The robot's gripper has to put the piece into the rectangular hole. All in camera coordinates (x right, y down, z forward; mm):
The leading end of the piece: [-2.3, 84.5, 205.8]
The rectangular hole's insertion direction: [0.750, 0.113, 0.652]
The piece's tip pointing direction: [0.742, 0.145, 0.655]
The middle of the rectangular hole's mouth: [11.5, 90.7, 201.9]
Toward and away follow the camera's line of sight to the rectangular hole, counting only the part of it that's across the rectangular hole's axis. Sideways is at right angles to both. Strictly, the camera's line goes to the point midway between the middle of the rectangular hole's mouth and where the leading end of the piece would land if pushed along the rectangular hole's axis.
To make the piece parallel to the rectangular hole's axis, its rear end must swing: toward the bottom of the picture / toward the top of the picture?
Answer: down
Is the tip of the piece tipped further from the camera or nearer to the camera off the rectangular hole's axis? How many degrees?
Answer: 1 degree further
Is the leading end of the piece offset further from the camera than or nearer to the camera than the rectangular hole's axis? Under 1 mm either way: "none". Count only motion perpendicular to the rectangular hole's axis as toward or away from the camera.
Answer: further
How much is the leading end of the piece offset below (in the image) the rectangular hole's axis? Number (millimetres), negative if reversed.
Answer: -9.9
